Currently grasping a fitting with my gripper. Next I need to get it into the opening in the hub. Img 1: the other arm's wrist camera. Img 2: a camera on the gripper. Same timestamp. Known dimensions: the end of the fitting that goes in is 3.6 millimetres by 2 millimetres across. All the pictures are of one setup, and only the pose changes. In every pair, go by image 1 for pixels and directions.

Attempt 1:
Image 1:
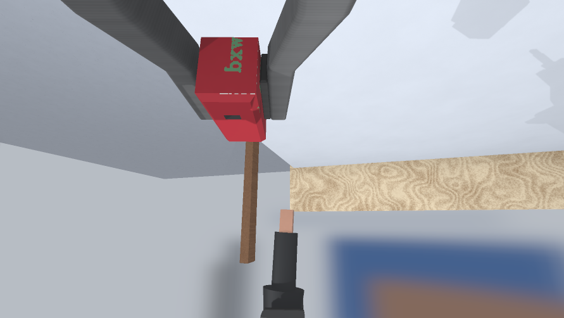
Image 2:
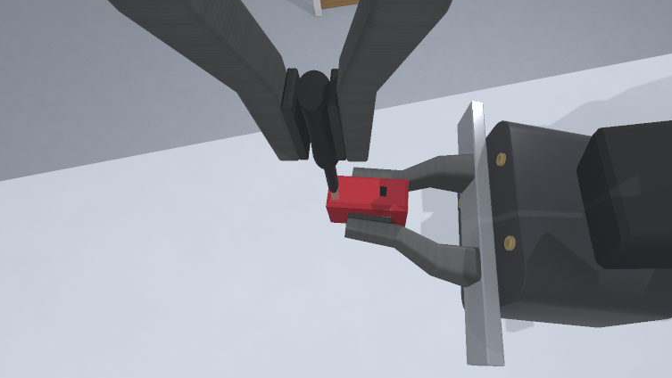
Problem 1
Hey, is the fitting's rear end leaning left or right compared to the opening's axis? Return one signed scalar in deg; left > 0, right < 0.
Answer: +2.9
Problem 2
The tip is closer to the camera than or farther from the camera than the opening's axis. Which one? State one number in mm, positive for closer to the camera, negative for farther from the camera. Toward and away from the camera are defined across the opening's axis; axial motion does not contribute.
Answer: -12
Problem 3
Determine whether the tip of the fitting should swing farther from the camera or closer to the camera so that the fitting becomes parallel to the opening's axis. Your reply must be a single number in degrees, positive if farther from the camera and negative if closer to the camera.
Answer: 0.0
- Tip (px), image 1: x=287, y=209
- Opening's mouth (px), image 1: x=232, y=117
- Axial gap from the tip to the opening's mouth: 22 mm

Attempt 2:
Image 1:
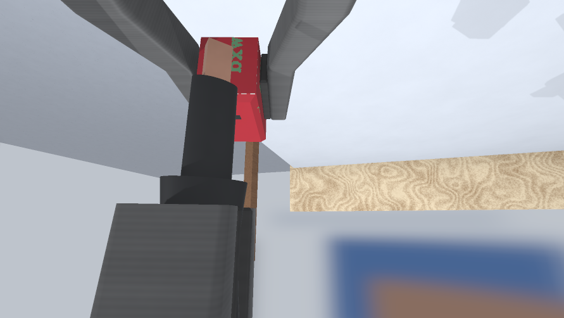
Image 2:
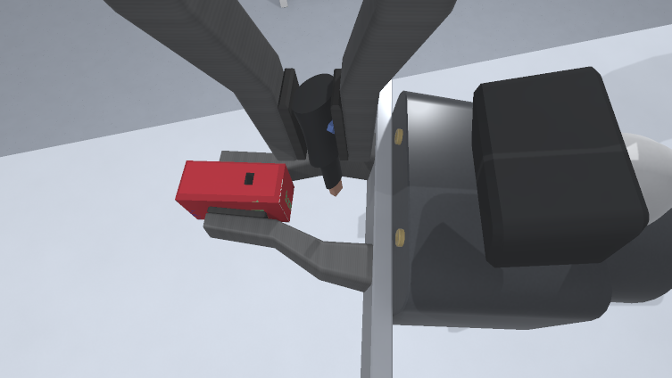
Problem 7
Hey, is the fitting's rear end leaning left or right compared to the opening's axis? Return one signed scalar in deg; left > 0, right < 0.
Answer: +0.1
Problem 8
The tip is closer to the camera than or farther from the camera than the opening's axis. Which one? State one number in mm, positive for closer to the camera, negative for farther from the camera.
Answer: +26
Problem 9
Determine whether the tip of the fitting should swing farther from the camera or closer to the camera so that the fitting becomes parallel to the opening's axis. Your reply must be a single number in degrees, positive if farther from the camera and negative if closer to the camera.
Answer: +2.2
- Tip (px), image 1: x=219, y=45
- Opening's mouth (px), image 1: x=232, y=117
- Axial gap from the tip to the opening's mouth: 0 mm

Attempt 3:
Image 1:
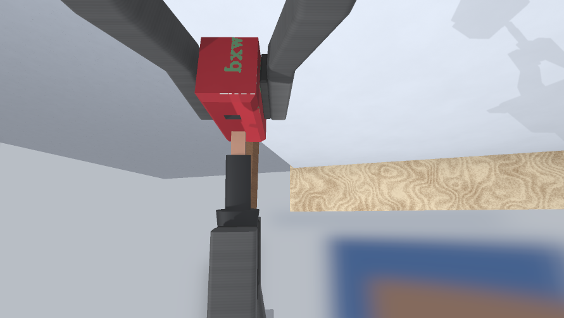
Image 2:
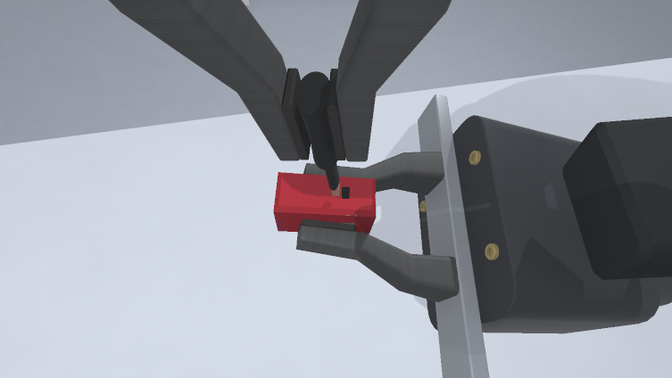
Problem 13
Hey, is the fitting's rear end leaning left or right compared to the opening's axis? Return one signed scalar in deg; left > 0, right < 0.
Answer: -2.7
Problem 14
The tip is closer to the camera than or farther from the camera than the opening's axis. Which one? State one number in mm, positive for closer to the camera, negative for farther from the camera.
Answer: -3
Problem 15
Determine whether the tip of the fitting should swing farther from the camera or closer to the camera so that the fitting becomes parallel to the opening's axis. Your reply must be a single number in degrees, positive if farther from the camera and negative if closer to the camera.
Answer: +9.8
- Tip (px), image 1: x=238, y=131
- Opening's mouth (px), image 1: x=232, y=117
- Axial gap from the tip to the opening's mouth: 3 mm

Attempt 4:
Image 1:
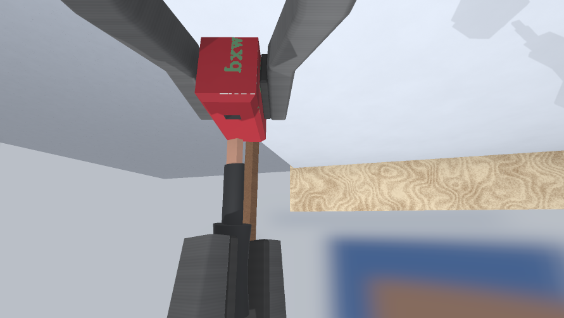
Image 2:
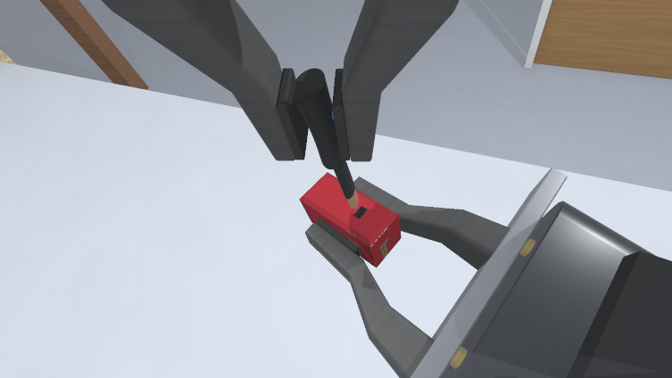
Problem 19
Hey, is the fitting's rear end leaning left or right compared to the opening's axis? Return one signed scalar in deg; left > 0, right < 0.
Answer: -1.2
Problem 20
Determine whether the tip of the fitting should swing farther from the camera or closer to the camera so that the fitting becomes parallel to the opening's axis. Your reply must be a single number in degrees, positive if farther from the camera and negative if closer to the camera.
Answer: +4.8
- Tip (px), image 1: x=235, y=139
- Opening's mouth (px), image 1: x=232, y=117
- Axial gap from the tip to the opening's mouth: 6 mm

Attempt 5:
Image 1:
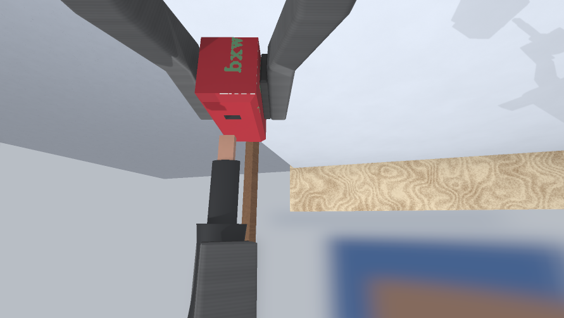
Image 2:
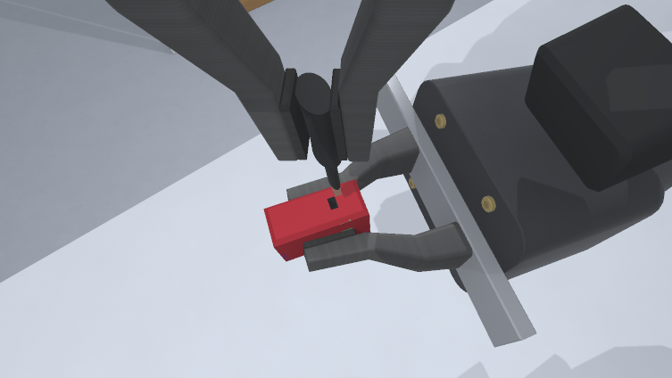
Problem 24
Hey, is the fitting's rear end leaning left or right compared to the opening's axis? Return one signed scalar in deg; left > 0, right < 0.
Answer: 0.0
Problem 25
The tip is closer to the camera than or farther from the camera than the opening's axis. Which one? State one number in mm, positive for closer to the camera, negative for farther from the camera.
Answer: +2
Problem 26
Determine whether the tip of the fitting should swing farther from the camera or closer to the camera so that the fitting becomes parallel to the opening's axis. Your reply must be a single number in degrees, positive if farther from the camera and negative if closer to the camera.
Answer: 0.0
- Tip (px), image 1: x=228, y=136
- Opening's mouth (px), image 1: x=232, y=117
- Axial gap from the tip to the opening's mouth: 6 mm
